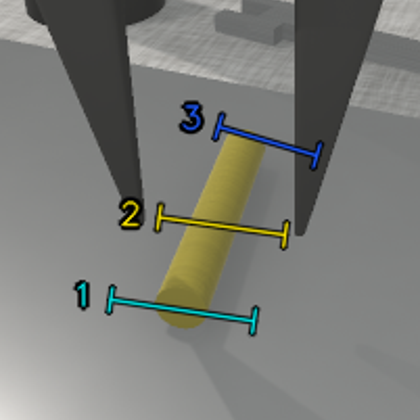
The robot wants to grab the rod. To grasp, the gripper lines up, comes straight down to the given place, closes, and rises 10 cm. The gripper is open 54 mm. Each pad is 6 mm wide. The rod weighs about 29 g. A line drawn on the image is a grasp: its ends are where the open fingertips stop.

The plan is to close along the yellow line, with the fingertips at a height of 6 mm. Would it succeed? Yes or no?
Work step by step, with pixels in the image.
Open fingertips: (159, 217) and (285, 234)
Way in: clear.
The fingers overlap it by 13 mm from their tips.
Width at the pads: 18 mm
Once gripped, the pads press on it head-on.
Weight: about 29 g
Center of mass: (216, 217), 0 mm horizontally from the middle of where it's gripped
The pads can hold that.
Answer: Yes
